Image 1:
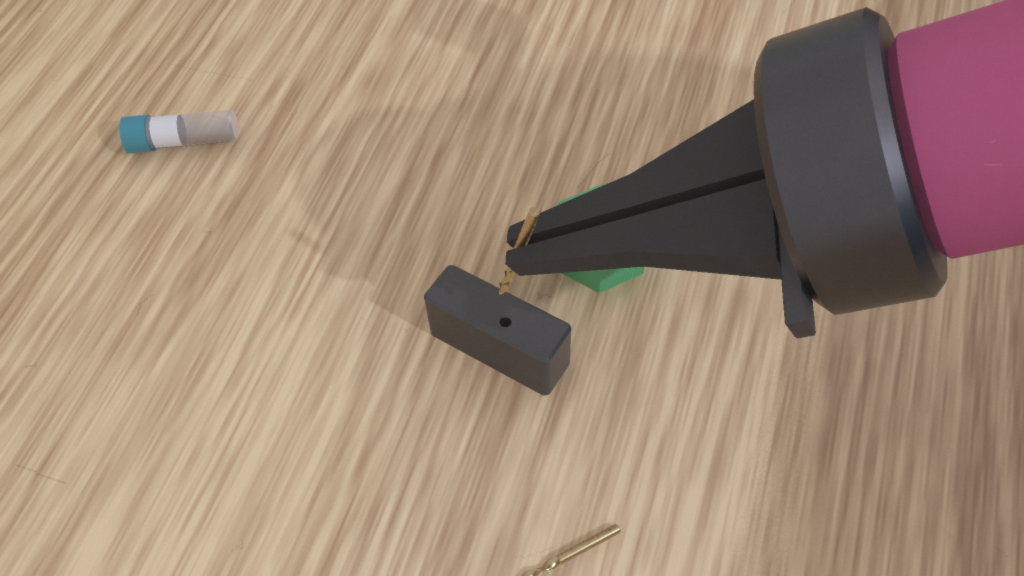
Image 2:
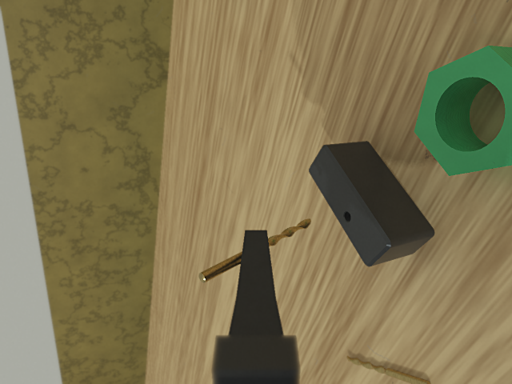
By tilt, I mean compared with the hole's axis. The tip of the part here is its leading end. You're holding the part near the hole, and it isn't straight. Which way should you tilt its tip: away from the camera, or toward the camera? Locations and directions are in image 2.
toward
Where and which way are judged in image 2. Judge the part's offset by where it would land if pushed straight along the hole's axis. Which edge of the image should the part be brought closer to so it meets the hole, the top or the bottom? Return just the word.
bottom
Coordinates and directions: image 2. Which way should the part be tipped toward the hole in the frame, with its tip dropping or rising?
dropping
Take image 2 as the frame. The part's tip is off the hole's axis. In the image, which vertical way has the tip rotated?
Up
